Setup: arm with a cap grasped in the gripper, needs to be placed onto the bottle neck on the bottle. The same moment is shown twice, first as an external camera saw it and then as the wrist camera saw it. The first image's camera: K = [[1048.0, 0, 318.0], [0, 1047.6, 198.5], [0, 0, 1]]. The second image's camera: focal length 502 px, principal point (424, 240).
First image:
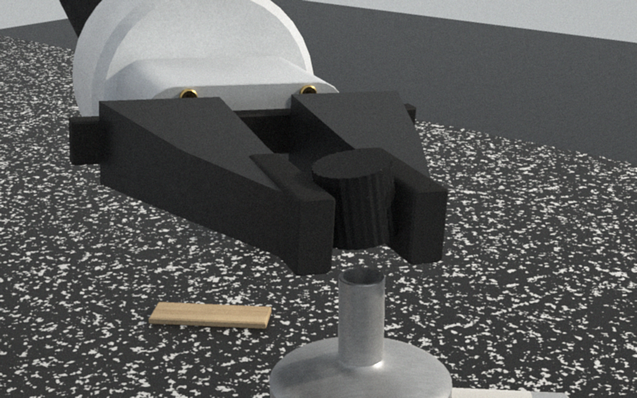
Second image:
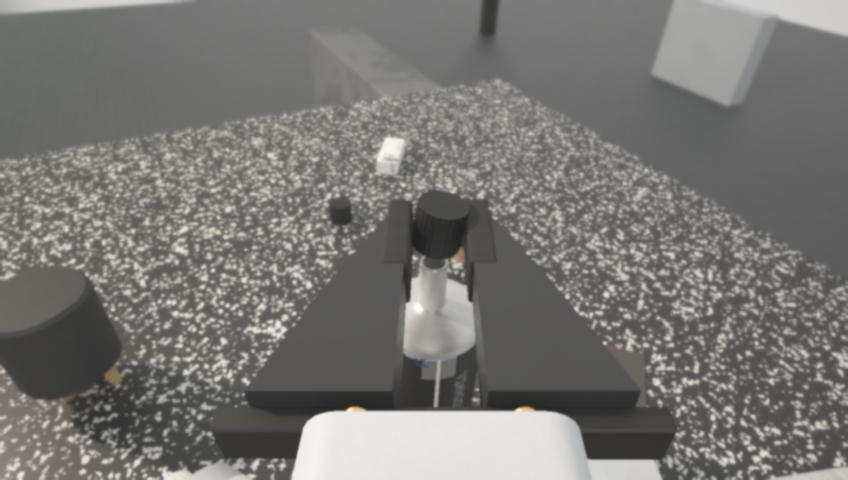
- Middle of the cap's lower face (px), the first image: (359, 233)
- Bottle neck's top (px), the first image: (361, 276)
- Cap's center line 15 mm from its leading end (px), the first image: (351, 167)
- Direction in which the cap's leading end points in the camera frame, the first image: [0.12, 0.92, 0.37]
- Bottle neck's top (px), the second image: (434, 261)
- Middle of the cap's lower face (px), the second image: (435, 243)
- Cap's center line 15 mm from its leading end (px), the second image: (443, 206)
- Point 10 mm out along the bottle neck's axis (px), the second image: (435, 239)
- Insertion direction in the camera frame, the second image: [-0.03, 0.79, 0.61]
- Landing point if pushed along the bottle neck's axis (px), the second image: (434, 264)
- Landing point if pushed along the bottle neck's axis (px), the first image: (358, 273)
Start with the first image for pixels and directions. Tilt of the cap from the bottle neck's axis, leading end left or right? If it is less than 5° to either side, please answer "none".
Right
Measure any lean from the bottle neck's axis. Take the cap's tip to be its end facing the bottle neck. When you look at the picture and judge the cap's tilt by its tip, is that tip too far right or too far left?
The tip is too far right.
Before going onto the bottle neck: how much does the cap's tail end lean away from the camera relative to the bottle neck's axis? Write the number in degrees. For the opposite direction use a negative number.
-3
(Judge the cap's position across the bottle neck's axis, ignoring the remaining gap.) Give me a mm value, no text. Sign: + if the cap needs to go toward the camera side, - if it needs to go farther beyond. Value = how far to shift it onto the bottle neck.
1.4
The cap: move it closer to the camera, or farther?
Closer
